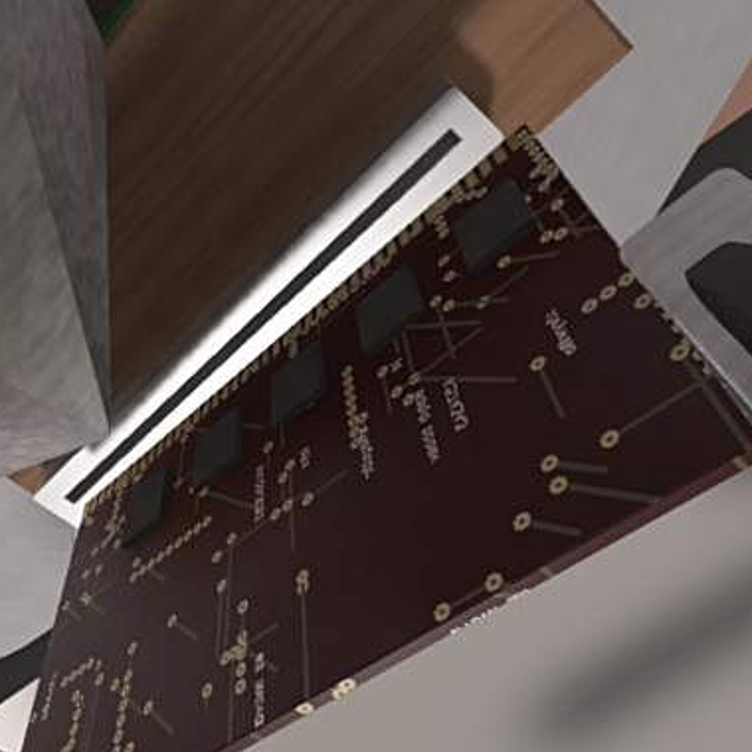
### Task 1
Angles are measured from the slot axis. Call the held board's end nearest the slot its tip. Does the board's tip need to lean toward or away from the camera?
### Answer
It needs to lean away from the camera.
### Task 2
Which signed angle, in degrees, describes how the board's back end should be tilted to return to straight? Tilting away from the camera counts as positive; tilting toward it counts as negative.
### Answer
-3.3°
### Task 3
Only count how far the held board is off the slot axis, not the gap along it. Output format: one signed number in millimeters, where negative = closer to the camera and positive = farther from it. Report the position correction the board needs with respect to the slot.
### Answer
4.5
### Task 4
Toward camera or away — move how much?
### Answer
4.5 mm away from the camera.
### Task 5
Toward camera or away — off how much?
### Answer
4.5 mm toward the camera.
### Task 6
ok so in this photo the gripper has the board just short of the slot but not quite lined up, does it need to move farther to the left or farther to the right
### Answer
farther to the left
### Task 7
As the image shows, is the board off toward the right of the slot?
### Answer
Yes
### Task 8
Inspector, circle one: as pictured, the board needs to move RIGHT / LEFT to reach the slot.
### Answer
Left
